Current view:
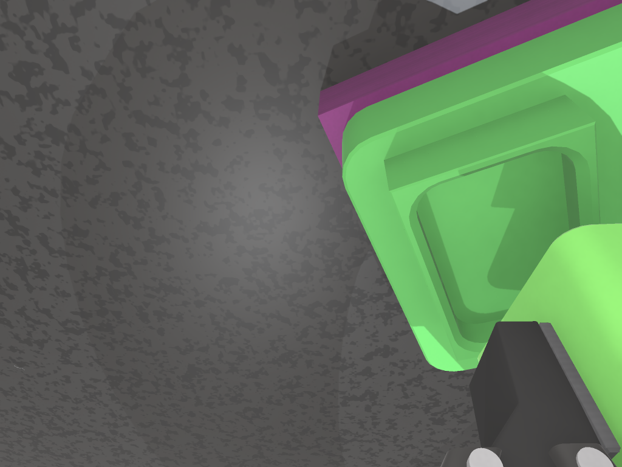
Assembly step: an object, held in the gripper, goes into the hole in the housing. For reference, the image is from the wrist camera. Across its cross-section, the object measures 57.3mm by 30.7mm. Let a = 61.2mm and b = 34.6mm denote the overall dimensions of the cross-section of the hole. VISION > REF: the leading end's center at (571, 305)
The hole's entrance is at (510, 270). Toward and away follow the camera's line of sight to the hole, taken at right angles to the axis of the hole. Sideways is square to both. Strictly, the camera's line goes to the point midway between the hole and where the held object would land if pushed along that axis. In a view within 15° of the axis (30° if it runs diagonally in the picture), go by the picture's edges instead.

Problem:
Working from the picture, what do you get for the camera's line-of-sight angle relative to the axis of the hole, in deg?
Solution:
47°

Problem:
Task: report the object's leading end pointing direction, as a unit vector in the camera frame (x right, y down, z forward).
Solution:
[-0.05, -0.74, 0.67]

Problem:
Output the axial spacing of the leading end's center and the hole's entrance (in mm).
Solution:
11 mm

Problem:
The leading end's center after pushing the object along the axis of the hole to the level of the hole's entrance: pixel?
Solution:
(552, 272)

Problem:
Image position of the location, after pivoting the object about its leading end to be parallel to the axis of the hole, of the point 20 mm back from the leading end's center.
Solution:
(615, 382)

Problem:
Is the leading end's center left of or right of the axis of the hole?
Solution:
right

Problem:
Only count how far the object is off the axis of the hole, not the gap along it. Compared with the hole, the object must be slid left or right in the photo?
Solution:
Left

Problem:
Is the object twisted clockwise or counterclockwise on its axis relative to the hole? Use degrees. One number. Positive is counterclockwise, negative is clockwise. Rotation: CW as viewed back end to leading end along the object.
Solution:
-25

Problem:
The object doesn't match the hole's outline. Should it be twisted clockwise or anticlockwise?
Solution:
anticlockwise

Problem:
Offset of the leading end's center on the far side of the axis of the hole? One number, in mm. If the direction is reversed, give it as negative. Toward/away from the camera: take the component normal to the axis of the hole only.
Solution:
6

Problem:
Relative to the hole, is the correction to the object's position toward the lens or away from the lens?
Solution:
Toward the lens

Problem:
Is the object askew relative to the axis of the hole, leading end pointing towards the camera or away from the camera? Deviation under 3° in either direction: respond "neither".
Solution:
towards
